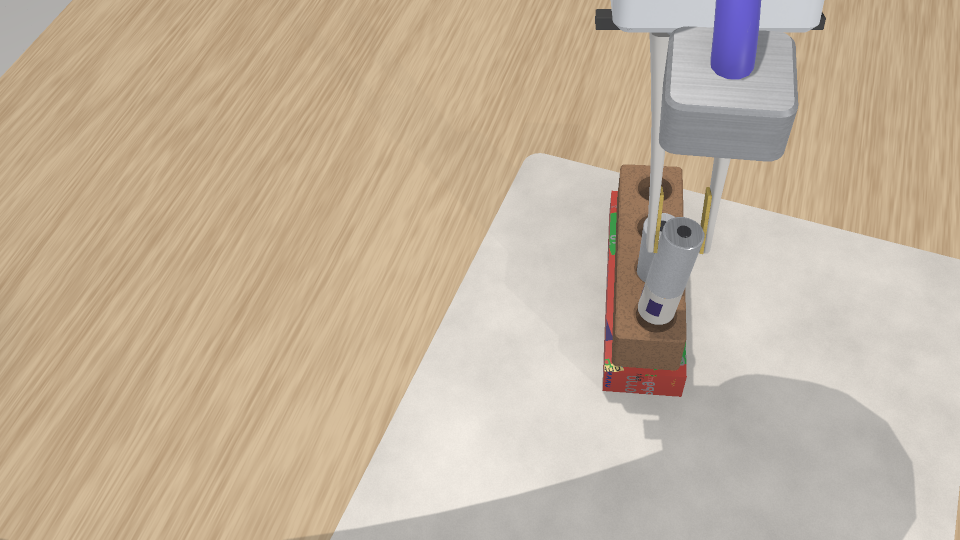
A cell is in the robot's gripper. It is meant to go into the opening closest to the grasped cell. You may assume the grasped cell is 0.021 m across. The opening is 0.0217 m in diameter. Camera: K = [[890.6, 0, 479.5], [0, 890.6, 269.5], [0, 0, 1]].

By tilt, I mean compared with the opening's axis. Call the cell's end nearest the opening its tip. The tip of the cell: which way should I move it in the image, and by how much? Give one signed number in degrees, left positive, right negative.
-5.3°
